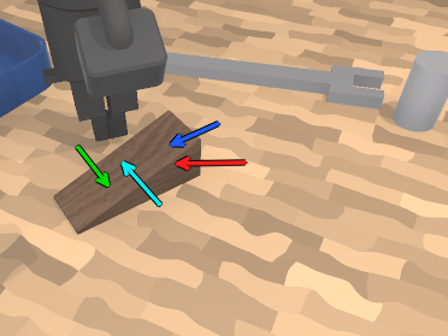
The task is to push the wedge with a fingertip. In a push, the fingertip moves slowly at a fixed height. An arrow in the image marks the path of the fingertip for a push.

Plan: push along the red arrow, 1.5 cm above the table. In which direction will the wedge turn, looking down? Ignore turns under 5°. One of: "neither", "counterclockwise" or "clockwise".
neither
